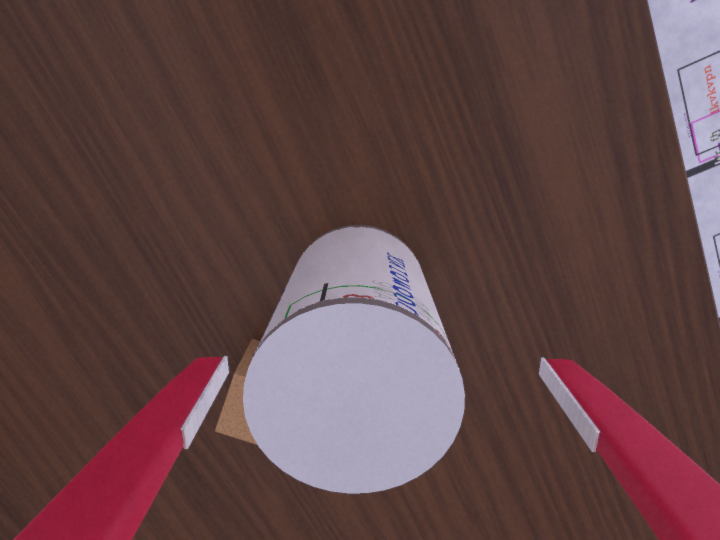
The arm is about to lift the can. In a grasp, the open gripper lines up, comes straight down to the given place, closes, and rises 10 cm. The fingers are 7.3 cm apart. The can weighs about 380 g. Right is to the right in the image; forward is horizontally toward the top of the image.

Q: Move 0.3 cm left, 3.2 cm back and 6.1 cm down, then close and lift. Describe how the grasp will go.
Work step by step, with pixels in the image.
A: Open fingertips: (273, 355) and (463, 356)
Their height above the table: 8.4 cm
Way in: a finger hits the can at (258, 399).
Answer: A finger hits the can on the way in.

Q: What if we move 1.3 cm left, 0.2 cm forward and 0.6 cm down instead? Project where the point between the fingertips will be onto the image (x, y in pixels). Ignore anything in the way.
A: (331, 343)

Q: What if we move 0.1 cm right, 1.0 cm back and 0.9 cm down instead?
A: (386, 379)

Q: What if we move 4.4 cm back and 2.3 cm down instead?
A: (378, 450)

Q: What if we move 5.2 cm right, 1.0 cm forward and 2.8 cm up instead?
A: (702, 397)

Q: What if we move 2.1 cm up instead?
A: (387, 421)

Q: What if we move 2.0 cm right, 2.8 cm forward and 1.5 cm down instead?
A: (463, 232)

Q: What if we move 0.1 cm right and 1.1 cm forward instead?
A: (387, 324)
